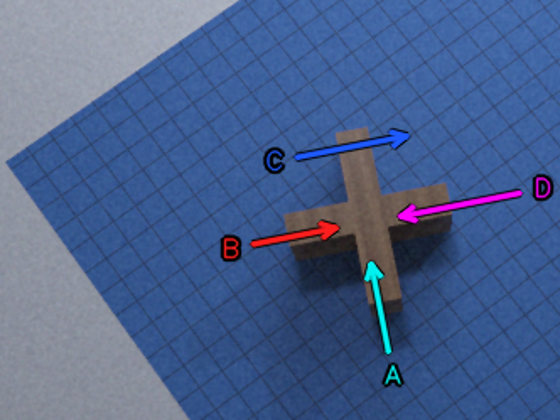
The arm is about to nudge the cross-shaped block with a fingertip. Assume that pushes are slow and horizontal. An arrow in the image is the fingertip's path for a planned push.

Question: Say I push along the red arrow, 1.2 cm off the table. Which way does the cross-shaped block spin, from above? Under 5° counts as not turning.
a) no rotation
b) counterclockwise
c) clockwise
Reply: a

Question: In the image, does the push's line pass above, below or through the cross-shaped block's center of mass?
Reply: Through it

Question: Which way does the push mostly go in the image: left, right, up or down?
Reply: right

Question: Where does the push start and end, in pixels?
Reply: From (253, 244) to (335, 228)
